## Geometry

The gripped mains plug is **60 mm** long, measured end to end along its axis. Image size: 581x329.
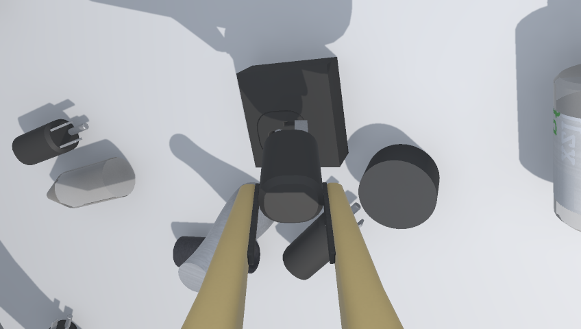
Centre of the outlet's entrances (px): (282, 135)
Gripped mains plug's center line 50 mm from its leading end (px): (291, 189)
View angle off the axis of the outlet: 30°
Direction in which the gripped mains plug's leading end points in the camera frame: [-0.01, -0.53, 0.85]
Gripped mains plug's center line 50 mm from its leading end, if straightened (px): (248, 174)
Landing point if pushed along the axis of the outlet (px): (300, 123)
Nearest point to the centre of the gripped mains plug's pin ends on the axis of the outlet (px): (272, 145)
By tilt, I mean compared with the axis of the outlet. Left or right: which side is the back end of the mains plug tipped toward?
Right
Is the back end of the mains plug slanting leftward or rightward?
It slants rightward.
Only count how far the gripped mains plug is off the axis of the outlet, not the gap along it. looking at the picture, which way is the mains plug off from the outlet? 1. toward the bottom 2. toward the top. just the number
2
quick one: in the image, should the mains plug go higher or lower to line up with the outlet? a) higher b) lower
b
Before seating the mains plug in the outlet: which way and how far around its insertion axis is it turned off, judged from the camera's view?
clockwise 10°
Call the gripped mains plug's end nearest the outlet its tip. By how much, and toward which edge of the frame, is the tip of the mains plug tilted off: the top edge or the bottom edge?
6° toward the top edge
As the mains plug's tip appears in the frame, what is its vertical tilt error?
Tip tilted up
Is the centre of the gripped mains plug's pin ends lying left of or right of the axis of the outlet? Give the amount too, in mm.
Right, 10.0 mm
